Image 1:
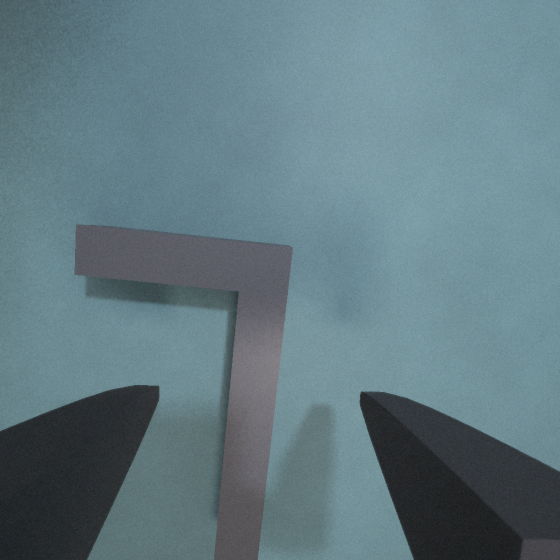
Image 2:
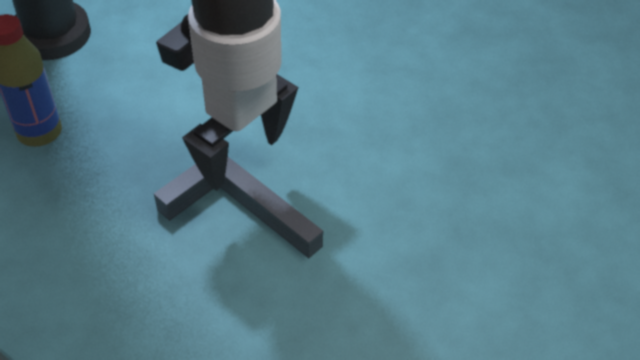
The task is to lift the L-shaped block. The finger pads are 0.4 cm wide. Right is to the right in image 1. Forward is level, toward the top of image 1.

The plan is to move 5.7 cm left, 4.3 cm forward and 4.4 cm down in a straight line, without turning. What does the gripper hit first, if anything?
The L-shaped block
